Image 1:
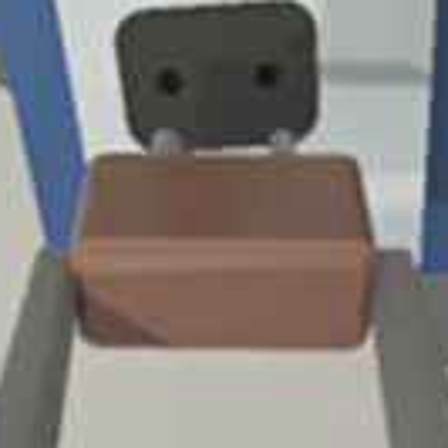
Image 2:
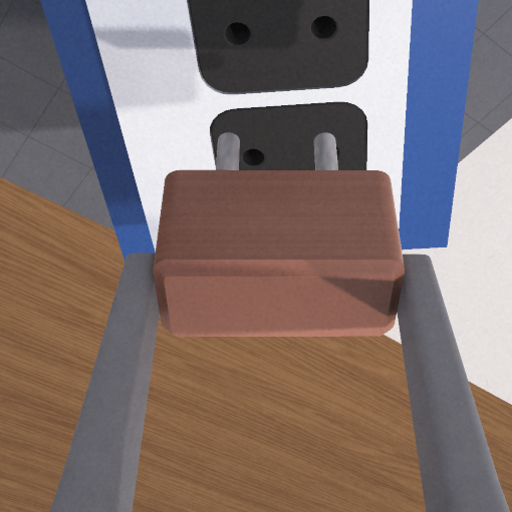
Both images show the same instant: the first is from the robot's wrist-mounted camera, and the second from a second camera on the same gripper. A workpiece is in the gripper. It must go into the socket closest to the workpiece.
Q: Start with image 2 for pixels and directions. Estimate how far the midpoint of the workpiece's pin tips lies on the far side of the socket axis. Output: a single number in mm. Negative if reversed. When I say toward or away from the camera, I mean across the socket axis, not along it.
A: 4.8
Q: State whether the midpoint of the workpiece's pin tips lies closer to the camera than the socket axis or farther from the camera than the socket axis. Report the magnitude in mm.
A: 4.8 mm farther
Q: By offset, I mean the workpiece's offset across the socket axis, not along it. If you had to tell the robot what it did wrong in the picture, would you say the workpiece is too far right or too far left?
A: I'd say it's too far left.
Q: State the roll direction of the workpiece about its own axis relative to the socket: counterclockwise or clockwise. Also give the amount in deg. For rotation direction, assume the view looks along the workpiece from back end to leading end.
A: 5 deg clockwise
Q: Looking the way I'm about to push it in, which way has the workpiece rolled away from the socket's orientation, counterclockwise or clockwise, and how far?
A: Clockwise, 5°.
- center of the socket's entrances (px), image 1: (219, 80)
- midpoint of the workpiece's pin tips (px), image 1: (224, 140)
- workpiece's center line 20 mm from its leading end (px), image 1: (224, 207)
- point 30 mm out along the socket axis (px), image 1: (217, 160)
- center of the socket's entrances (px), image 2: (280, 31)
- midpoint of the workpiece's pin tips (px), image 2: (276, 139)
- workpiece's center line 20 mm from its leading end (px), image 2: (277, 208)
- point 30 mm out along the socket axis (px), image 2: (282, 114)
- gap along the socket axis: 31.7 mm
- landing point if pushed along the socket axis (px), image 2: (275, 51)
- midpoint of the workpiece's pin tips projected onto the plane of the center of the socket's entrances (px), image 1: (224, 57)
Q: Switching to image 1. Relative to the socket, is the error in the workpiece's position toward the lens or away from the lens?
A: Toward the lens
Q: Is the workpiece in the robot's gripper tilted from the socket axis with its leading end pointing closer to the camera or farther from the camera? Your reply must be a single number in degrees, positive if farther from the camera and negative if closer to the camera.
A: 0
